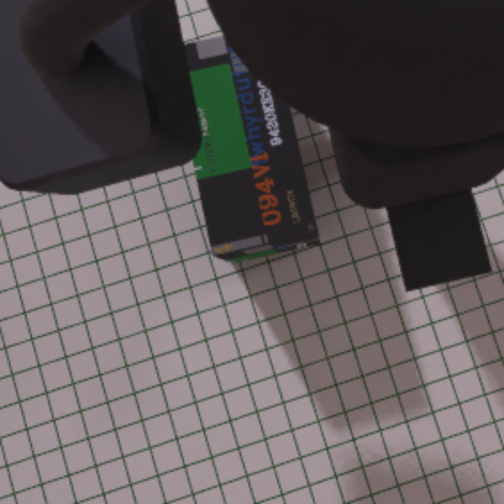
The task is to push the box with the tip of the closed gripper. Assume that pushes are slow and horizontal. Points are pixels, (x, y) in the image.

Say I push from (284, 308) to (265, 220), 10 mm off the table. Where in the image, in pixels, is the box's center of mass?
(250, 152)

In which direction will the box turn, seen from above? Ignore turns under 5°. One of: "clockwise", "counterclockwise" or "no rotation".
no rotation
